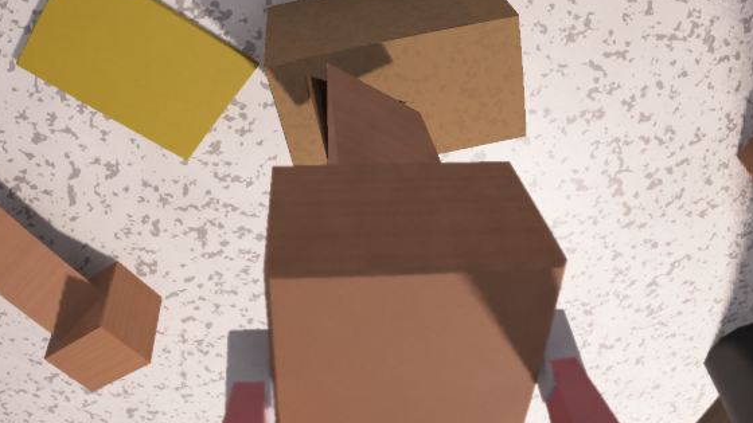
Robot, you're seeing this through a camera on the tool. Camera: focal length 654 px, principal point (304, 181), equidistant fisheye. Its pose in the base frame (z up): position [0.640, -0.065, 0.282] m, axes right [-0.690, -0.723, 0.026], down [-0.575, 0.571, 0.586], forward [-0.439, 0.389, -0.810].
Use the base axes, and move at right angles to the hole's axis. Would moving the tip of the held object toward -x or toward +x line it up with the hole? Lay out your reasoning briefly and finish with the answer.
Move to the right ≈ -4.8 mm, along [-0.54, -0.84, 0.00]
Move away from the viewer ≈ 7.3 mm, along [-0.84, 0.54, 0.00]
x: -4.8 × -0.54 + 7.3 × -0.84 = -3.5 mm
Answer: -x
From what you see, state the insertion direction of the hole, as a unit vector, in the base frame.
[0.00, 0.00, -1.00]
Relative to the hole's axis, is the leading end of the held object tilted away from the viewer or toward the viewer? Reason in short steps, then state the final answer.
Leading end at (358, 113)
50 mm back along its center line: (372, 177)
If it were straight, that would be at (374, 196)
The difference has a component of 18.2 px toward the viewer
At about 2.68 px/mm, that's 18.2 / 2.68 = 6.8 mm
Its tail end leans asin(6.8 / 50) = 8° that way, so its leading end points away from the viewer
Answer: Away
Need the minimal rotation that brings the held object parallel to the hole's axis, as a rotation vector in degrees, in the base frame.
[-4, -6, 0]
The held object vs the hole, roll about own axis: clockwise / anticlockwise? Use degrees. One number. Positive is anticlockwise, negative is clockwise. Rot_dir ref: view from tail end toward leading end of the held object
-12
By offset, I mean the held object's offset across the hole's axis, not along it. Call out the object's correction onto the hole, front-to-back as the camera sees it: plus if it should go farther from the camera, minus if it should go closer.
+7.3 mm
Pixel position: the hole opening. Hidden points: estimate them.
(345, 114)
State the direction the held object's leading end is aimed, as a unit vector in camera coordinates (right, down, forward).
[0.00, -0.47, 0.88]
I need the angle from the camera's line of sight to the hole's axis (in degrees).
30°
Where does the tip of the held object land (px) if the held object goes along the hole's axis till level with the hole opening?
(355, 96)
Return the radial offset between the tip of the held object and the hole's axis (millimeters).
8.8 mm
